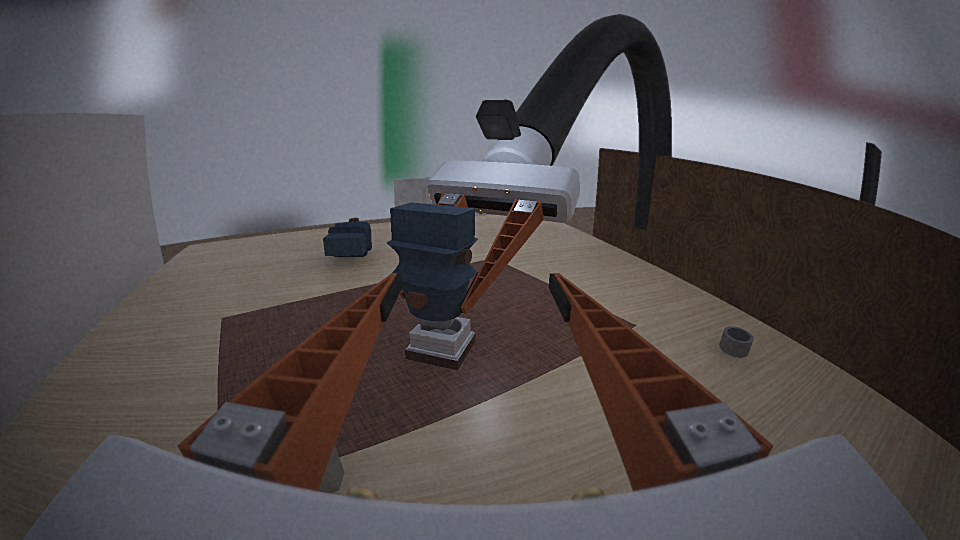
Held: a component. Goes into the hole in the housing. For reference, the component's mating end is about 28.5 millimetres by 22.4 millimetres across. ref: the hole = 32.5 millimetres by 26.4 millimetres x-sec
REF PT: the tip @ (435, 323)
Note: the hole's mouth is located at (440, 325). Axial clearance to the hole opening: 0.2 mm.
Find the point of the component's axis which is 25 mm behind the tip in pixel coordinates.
(434, 294)
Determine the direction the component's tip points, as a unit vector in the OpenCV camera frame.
[-0.01, 0.94, 0.35]
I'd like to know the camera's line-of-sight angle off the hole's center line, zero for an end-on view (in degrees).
60.7
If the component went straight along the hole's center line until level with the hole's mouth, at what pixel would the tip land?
(435, 323)
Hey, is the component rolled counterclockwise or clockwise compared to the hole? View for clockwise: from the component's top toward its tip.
Clockwise
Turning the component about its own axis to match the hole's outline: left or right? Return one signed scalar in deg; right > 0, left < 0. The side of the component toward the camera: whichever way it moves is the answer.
8.5
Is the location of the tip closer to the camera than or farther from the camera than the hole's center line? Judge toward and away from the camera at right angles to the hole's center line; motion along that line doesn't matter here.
Farther
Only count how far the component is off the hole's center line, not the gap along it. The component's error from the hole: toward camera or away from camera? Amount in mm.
Away from camera, 4.3 mm.
